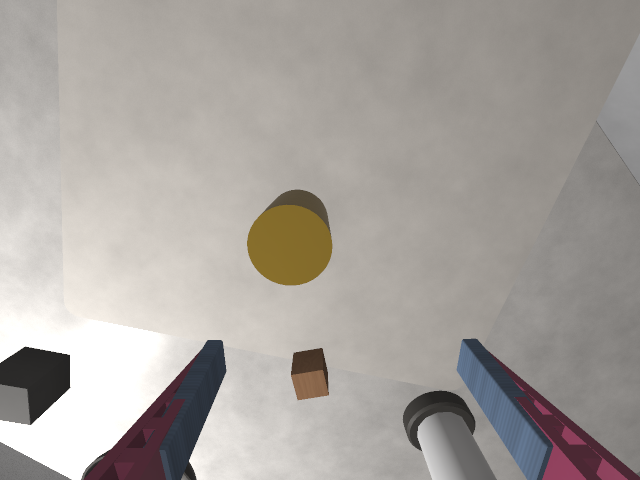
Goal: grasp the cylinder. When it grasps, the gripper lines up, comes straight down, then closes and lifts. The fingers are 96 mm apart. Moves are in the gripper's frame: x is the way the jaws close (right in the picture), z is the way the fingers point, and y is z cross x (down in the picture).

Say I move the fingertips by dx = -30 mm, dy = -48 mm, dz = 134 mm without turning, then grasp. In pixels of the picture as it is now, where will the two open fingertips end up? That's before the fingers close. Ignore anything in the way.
(234, 194) and (351, 194)

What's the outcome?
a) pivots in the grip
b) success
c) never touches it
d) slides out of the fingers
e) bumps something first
d
